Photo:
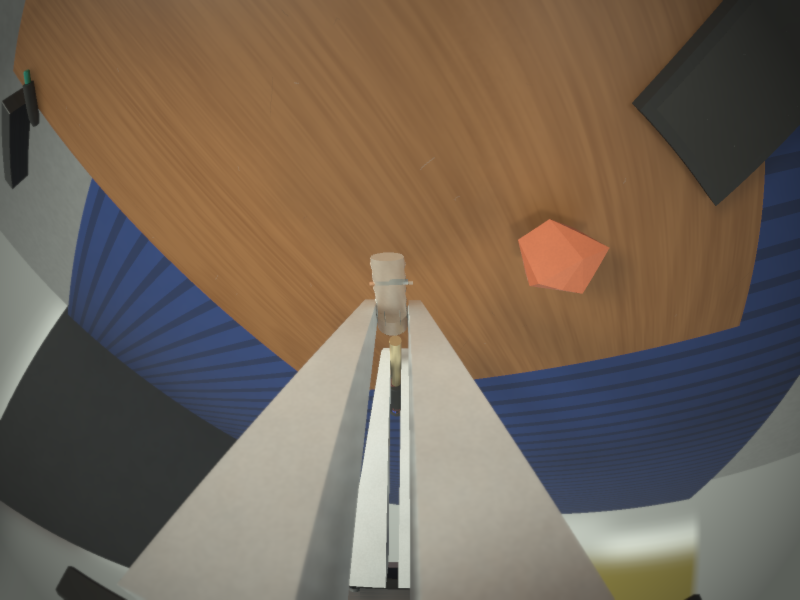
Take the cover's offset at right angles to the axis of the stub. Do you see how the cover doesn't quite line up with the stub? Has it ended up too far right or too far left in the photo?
It's ended up too far left.
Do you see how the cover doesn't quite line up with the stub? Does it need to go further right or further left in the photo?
It needs to go further right.
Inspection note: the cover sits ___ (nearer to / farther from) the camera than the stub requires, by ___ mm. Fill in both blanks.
Nearer to, 6 mm
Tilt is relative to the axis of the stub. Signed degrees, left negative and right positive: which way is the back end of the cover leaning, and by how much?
-2°
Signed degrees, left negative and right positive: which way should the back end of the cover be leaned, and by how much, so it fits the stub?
+2°
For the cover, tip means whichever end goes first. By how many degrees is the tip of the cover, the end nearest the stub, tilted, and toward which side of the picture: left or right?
2° to the right
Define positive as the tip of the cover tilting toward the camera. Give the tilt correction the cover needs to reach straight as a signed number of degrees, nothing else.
-3
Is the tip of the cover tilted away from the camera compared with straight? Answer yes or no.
no
